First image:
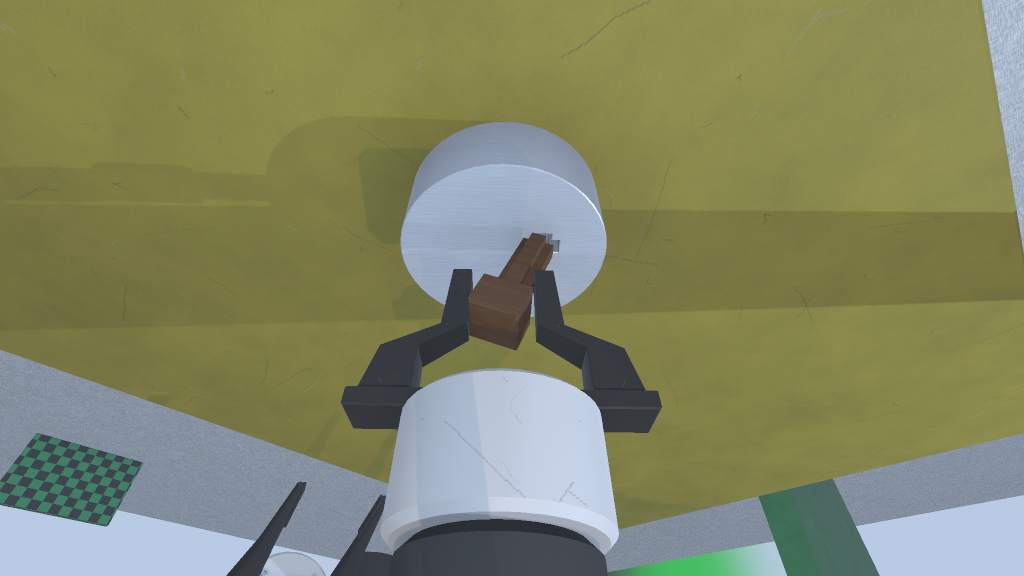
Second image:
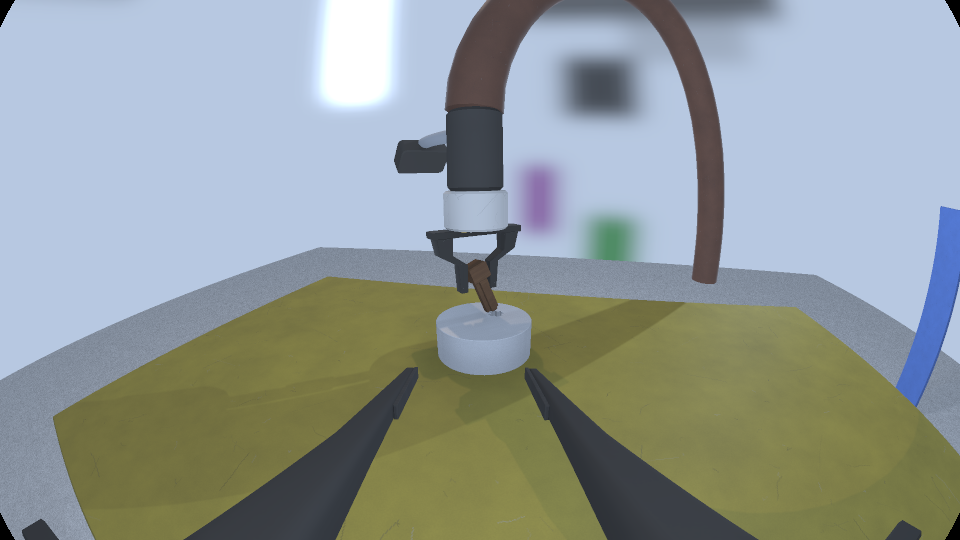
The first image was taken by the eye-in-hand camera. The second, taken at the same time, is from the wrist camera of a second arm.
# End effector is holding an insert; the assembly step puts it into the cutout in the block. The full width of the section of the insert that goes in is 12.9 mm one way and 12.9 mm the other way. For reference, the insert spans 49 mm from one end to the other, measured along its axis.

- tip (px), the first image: [538, 246]
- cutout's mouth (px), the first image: [542, 246]
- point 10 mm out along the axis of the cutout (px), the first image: [544, 262]
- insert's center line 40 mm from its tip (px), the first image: [501, 309]
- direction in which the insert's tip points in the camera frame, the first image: [0.37, -0.61, 0.70]
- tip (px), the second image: [491, 308]
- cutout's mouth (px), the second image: [495, 313]
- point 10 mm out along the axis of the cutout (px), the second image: [495, 303]
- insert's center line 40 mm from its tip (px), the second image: [476, 272]
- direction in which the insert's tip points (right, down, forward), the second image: [0.37, 0.86, 0.35]
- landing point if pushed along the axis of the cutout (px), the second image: [491, 312]
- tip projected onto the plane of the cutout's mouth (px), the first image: [538, 239]

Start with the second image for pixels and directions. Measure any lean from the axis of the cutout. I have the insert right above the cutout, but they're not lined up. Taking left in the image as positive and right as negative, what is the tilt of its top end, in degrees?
21°

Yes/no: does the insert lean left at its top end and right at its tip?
yes

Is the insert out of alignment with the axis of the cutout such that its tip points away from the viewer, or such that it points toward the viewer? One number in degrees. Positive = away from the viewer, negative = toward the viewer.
8

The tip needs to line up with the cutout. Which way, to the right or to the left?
right

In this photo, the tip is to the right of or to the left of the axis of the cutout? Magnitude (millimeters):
left, 3.7 mm

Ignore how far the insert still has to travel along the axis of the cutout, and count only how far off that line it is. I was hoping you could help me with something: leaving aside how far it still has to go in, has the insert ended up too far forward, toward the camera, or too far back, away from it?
back

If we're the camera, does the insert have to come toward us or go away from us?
toward us

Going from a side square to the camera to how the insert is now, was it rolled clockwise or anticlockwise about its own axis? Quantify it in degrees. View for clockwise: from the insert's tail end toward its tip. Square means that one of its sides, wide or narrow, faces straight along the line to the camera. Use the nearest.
Unclear from this view: somewhere between 1° clockwise and 34° anticlockwise. A closer look or another angle would help.
